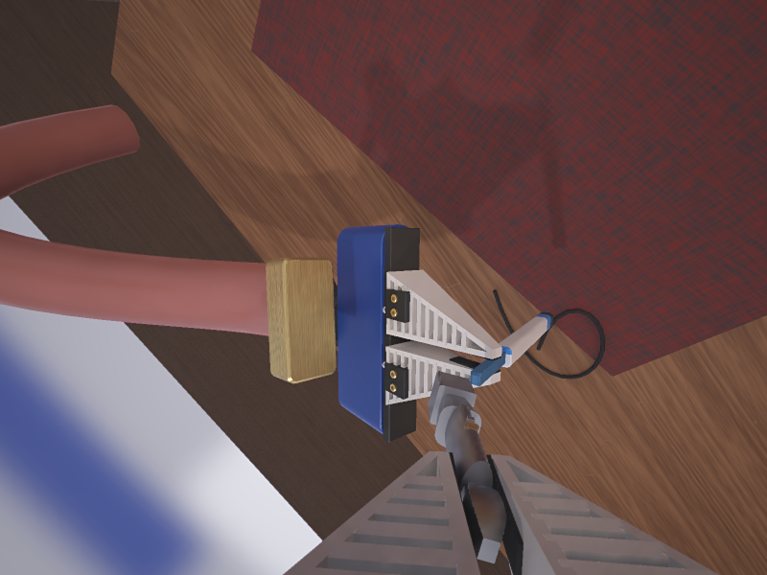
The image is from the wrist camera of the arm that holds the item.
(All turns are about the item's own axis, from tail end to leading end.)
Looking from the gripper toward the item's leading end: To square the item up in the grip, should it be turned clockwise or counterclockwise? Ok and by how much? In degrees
Counterclockwise, 13°
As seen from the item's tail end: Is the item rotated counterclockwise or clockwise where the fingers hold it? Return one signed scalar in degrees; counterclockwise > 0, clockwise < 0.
-13
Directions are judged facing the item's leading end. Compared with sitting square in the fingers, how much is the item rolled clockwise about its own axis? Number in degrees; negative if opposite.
-13
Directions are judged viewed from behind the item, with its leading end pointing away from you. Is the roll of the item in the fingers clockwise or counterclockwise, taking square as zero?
Clockwise
